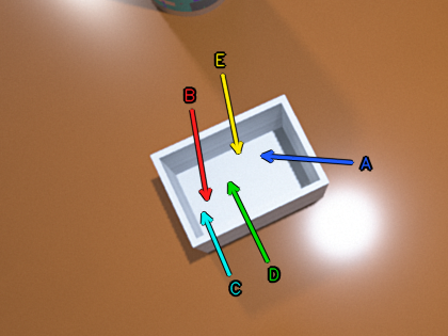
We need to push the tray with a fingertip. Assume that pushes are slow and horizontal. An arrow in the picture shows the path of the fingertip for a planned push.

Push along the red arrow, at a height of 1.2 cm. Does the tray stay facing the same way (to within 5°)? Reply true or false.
false

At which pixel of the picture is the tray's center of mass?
(244, 179)

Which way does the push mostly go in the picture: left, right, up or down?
down

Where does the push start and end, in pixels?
From (191, 110) to (206, 198)
